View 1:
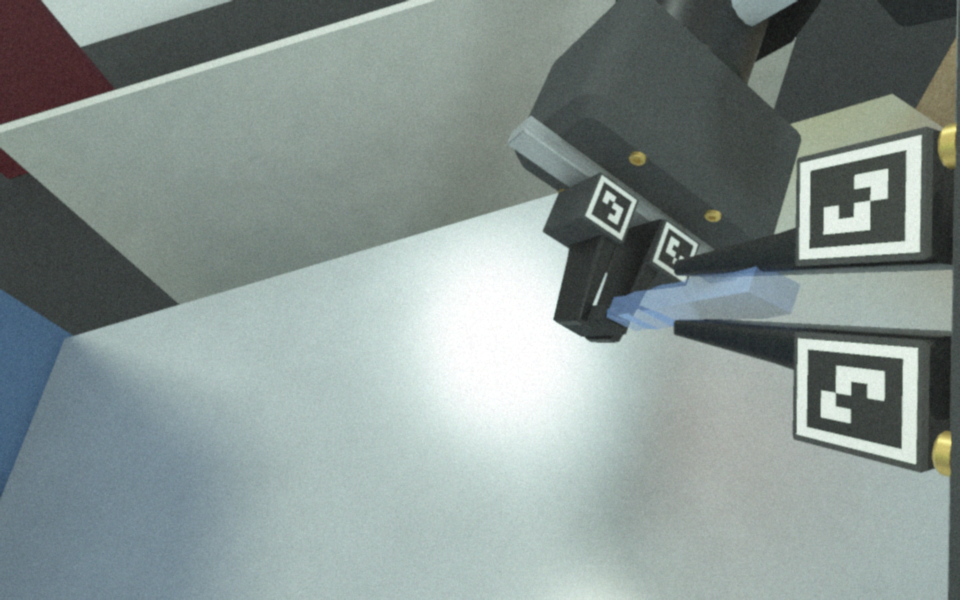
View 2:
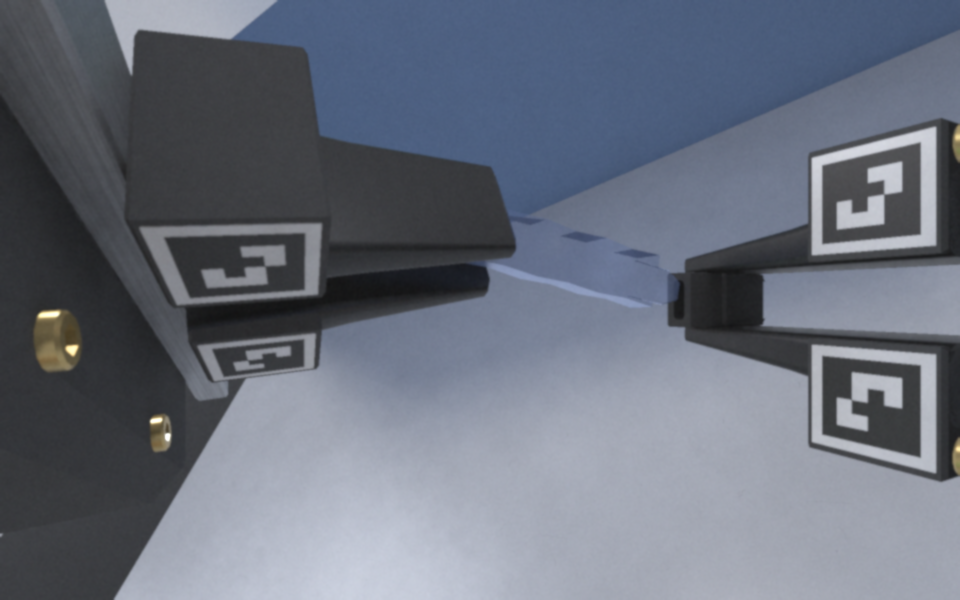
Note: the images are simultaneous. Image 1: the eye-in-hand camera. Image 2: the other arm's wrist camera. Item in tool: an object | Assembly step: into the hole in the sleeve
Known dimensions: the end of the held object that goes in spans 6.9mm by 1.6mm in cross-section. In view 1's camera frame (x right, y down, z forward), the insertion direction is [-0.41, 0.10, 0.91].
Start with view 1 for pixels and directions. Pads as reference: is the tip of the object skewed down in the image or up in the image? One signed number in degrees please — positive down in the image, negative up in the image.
7
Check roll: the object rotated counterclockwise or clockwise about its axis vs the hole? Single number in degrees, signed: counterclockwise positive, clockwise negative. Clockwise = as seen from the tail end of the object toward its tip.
1
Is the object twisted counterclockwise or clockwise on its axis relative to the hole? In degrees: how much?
Counterclockwise, 1°
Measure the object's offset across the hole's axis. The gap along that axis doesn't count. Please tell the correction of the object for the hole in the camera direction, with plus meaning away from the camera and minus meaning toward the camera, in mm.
+1.5 mm
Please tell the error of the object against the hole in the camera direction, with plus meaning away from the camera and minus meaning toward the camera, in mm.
-1.5 mm
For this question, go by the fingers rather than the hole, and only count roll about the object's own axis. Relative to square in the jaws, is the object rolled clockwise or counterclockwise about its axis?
Clockwise
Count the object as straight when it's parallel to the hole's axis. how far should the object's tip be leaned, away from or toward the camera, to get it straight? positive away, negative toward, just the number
-13°
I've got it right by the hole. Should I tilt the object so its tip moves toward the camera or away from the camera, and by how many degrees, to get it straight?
Tip toward the camera, 13°
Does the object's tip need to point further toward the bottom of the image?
No
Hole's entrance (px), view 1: [615, 319]
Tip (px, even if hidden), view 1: [612, 316]
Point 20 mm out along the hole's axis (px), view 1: [664, 314]
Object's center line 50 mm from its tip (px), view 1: [723, 297]
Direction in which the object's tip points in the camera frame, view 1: [-0.19, 0.11, 0.98]
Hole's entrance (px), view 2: [678, 300]
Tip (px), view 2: [676, 291]
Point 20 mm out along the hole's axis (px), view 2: [600, 300]
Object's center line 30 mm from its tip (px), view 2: [546, 253]
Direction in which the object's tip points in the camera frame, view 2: [0.91, 0.21, 0.36]
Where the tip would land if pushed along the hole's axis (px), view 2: [678, 291]
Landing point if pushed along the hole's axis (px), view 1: [611, 316]
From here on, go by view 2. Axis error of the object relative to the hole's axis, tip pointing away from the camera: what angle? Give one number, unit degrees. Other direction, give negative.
-6
